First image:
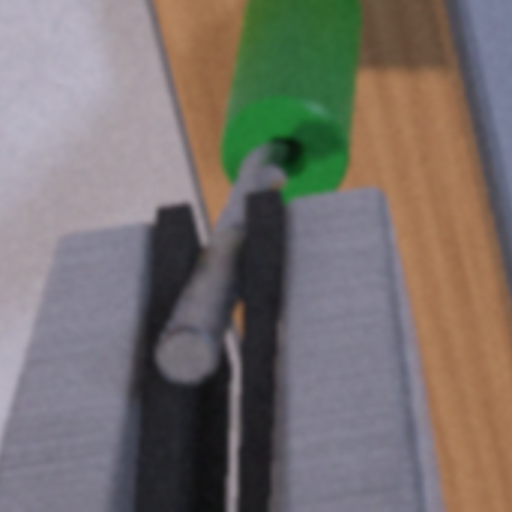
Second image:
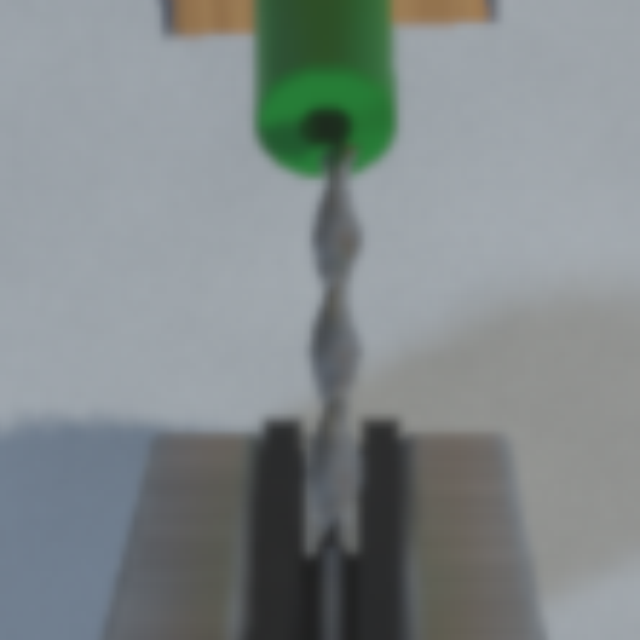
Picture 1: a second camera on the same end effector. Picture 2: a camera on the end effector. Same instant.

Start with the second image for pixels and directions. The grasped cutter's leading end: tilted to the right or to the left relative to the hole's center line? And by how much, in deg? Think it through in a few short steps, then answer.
Leading end at (339, 153)
30 mm back along its center line: (332, 580)
If it were straight, that would be at (349, 488)
The difference has a component of 19.7 px to the left
At about 17.52 px/mm, that's 19.7 / 17.52 = 1.1 mm
Its tail end leans asin(1.1 / 30) = 2° that way, so its leading end points to the right
So: right, 2°

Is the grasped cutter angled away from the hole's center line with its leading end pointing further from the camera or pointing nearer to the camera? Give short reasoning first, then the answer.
Leading end at (339, 153)
30 mm back along its center line: (332, 580)
If it were straight, that would be at (349, 488)
The difference has a component of 107.9 px further from the camera
At about 12.58 px/mm, that's 107.9 / 12.58 = 8.6 mm
Its tail end leans asin(8.6 / 30) = 17° that way, so its leading end points nearer to the camera
So: nearer

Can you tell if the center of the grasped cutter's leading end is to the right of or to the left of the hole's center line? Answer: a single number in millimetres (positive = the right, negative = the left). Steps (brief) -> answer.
Leading end at (339, 153), hole at (326, 127)
Gap along the axis ≈ 1.7 mm
Pushed straight in, it lands at (338, 136)
Its miss has a component of 12.0 px to the right
Scale that way ≈ 15.44 px/mm
Offset = 12.0 / 15.44 = 0.8 mm
So: 0.8

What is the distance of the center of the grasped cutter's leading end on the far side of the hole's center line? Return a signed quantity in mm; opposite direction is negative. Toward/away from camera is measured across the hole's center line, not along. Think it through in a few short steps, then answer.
The second image: leading end at (339, 153), hole at (326, 127)
The first image: leading end at (269, 160), hole at (284, 157)
Let g be the gap along the axis, d the offset away from the second image's camera, and s the offset to the right in the second image
s ≈ 0.8 mm
In the second image it looks 1.7 mm out along the axis: 0.62 g + 0.79 d = 1.7
In the first image it looks 0.3 mm out along the axis: 0.48 g - 0.83 d + 0.28 s = 0.3
Solving: g = 1.6 mm, d = 0.9 mm
So: 0.9

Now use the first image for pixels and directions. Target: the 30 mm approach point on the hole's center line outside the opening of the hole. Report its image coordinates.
(253, 389)

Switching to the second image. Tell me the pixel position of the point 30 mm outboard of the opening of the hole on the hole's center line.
(334, 456)

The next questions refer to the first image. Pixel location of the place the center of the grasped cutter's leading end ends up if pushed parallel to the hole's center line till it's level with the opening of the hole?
(271, 148)

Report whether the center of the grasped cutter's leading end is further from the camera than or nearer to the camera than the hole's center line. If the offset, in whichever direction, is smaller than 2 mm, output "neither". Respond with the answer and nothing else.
neither

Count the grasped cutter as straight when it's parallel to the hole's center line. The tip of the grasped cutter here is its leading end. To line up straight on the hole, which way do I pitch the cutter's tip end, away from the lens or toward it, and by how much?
Toward the lens, 16°

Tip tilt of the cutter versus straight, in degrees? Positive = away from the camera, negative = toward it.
+16°
